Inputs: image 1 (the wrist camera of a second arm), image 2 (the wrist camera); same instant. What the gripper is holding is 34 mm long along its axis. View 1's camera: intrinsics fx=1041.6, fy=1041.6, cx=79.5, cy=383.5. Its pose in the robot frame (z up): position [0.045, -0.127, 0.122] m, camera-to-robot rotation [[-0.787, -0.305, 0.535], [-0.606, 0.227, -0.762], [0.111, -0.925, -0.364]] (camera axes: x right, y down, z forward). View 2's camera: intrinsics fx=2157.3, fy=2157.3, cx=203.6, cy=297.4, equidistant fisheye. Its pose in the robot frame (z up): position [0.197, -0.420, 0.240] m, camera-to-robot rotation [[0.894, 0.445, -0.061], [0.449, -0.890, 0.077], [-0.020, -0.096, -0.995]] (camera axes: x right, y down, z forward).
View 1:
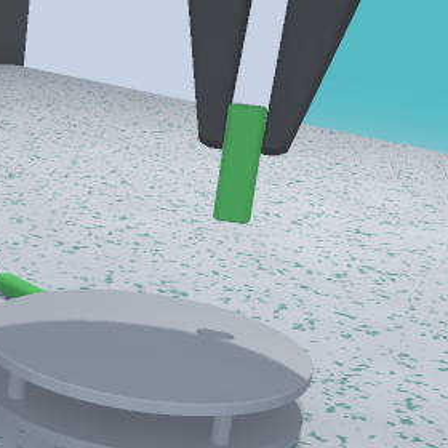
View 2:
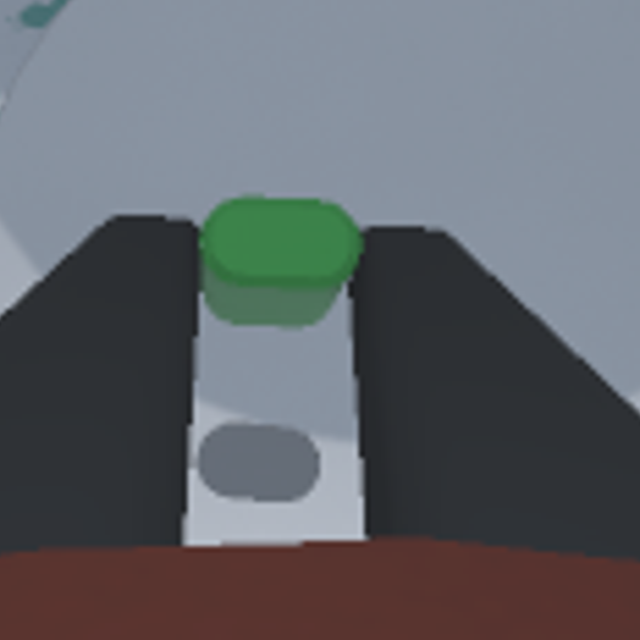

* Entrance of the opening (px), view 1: [215, 334]
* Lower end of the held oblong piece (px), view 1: [231, 220]
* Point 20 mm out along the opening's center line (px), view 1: [225, 275]
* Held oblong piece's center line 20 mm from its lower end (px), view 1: [241, 153]
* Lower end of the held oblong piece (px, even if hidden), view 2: [268, 290]
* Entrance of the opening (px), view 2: [258, 462]
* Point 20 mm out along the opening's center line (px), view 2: [259, 458]
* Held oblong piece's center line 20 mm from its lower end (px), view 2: [275, 263]
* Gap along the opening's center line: 4.02 cm
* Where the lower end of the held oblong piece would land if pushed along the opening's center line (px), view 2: [264, 328]
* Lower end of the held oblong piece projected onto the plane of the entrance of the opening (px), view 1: [210, 346]
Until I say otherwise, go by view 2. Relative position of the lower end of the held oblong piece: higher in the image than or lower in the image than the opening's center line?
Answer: Higher
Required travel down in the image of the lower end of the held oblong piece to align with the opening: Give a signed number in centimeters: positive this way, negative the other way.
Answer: 1.37
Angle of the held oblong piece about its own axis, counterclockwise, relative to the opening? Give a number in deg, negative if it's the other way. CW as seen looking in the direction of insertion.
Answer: 3
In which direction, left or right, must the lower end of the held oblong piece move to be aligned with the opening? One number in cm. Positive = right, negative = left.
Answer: -0.06
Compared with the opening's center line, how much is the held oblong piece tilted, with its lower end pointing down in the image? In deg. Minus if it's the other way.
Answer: 0
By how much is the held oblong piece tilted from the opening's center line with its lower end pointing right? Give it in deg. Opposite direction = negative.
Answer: -1
